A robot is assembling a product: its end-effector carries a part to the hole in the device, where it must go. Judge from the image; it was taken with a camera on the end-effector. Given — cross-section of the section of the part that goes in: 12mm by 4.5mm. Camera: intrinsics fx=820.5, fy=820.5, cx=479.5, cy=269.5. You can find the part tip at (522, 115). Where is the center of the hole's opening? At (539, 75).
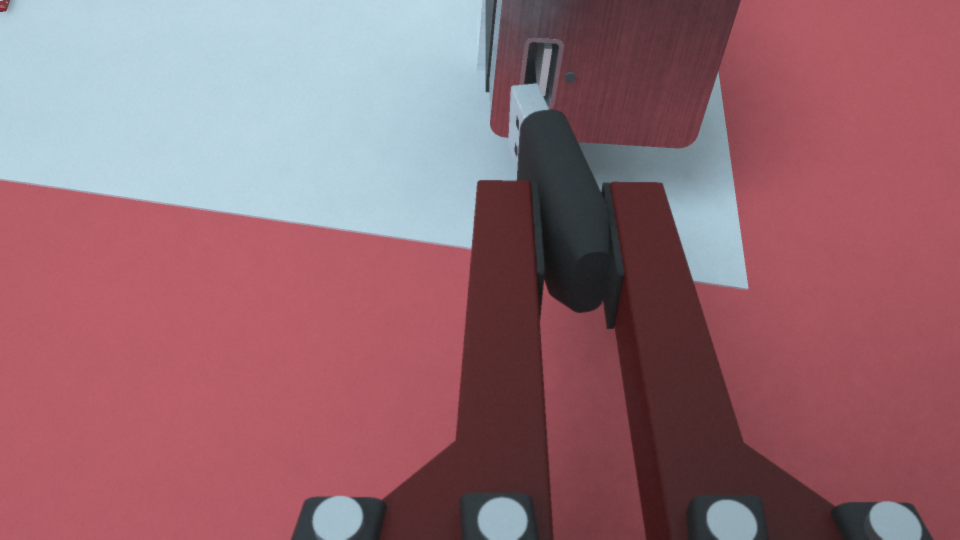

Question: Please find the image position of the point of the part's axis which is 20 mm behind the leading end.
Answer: (553, 191)
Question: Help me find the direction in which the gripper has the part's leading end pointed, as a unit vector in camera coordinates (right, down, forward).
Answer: [-0.19, -0.70, 0.69]
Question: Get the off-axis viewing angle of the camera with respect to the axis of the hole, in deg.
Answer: 31.8
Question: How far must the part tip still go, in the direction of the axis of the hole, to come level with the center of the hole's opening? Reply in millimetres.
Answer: 13.4 mm
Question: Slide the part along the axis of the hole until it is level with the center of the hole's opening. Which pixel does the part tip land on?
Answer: (519, 71)
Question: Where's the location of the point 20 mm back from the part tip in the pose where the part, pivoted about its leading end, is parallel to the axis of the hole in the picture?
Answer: (526, 192)
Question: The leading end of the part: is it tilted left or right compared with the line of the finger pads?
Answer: left
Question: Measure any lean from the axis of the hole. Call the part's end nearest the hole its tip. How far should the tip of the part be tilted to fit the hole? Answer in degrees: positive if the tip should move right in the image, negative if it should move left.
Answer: +11.1°
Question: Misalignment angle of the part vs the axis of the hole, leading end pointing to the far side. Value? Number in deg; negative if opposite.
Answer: -1.7
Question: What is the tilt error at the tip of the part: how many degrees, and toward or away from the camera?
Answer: 1.7° toward the camera
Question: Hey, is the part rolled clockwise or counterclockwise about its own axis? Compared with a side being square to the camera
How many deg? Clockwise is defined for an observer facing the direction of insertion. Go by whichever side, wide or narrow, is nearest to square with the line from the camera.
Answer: 20.9 degrees clockwise
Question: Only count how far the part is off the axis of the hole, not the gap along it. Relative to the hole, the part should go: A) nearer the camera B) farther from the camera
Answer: B
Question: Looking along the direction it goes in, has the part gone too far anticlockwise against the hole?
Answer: Yes
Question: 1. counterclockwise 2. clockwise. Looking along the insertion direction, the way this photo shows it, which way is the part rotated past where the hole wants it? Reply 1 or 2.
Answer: 1
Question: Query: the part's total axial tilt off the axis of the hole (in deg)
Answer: 11.3
